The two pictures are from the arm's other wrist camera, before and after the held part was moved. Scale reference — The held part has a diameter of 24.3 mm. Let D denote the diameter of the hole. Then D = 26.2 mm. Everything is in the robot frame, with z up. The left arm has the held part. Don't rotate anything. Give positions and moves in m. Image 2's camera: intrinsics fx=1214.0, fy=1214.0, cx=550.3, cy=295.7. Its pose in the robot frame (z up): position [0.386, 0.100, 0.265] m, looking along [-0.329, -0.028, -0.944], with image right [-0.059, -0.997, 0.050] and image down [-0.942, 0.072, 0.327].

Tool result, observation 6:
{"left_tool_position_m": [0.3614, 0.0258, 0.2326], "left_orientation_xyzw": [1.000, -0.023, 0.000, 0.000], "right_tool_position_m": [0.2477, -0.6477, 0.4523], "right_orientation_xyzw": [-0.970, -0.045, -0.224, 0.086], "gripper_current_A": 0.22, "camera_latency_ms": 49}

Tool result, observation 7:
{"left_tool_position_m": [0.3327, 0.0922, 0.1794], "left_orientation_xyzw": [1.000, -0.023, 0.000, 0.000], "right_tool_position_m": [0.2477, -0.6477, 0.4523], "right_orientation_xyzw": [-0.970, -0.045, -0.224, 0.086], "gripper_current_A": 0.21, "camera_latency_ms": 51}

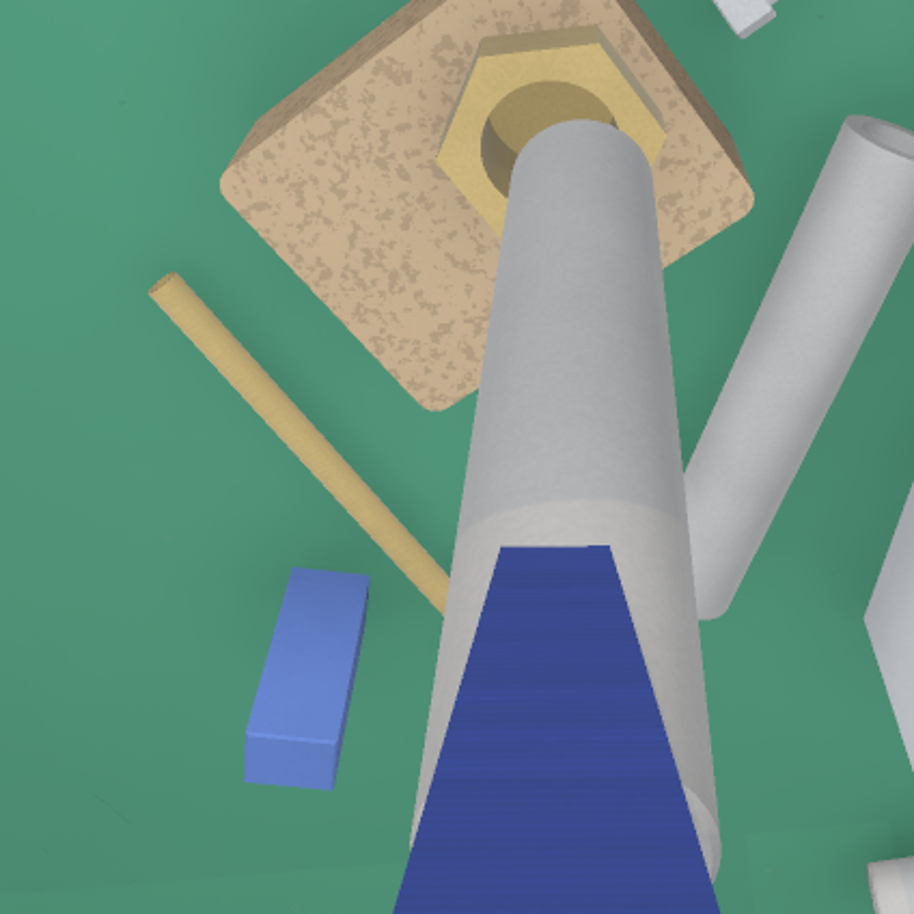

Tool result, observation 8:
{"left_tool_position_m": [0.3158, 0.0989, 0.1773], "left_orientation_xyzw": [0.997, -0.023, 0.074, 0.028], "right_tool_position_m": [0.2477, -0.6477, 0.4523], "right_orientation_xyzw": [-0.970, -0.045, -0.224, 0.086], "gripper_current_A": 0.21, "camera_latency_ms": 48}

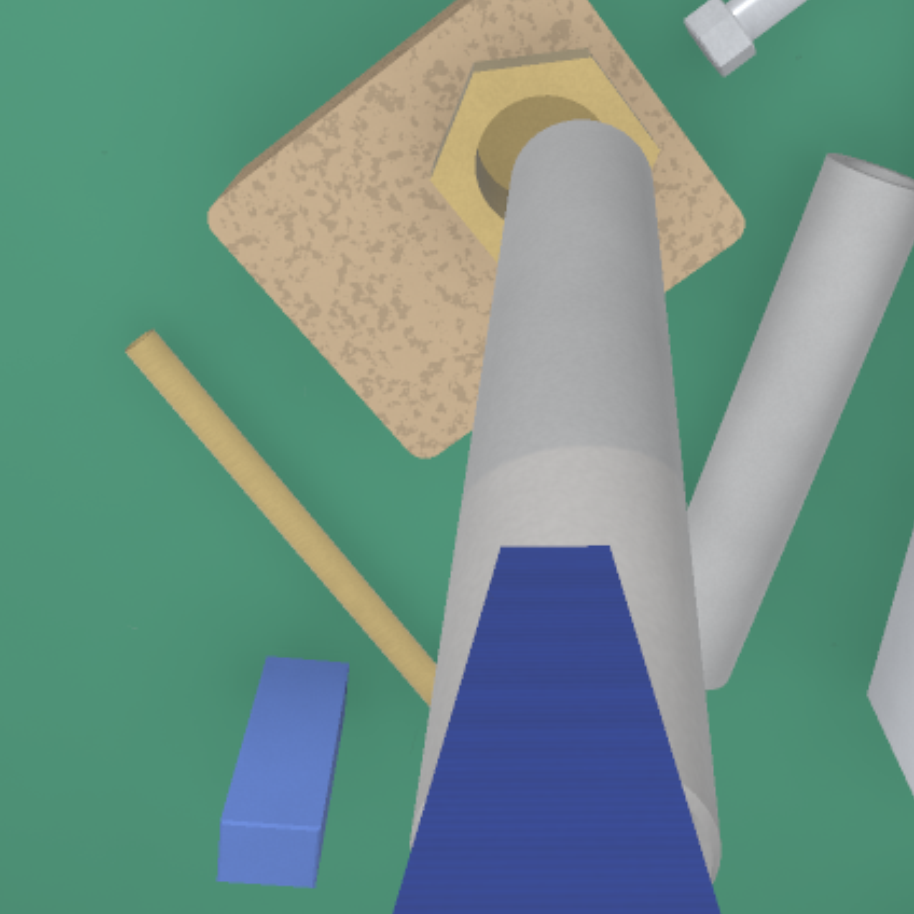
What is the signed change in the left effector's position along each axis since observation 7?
[-0.0169, 0.0067, -0.0021]

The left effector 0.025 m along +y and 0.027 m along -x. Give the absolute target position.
[0.2888, 0.1239, 0.1773]
